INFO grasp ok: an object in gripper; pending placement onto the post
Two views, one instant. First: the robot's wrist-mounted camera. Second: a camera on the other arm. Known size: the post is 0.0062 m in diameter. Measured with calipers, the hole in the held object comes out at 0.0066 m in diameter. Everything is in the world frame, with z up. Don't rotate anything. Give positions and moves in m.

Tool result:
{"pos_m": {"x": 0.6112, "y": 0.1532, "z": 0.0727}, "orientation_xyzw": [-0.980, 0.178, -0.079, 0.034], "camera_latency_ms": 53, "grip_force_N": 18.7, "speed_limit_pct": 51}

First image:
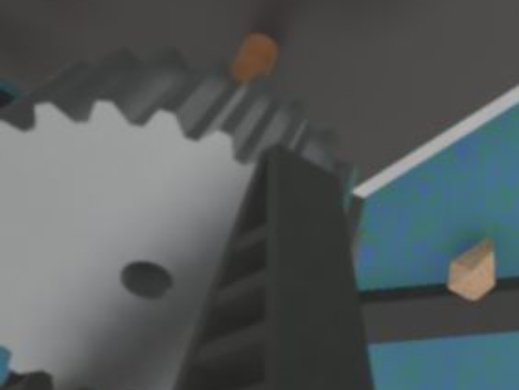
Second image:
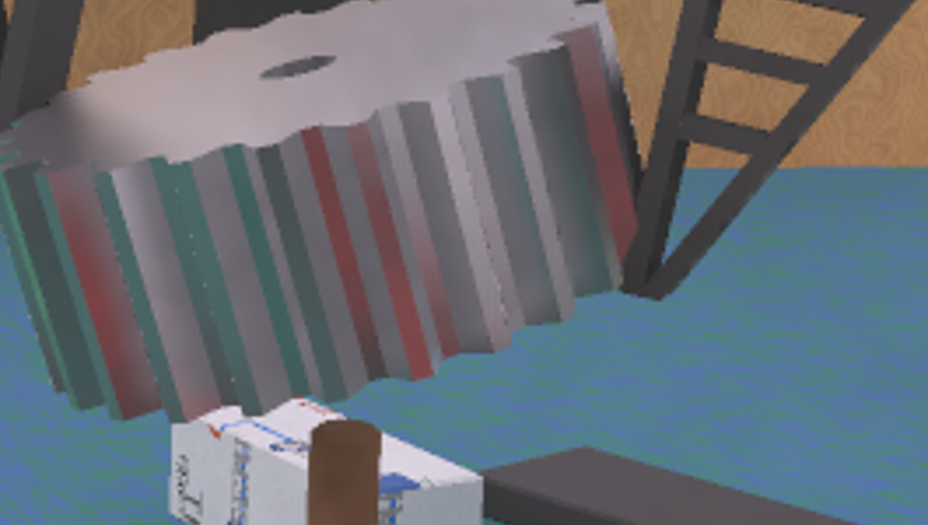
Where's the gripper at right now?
{"x": 0.6112, "y": 0.1532, "z": 0.0727}
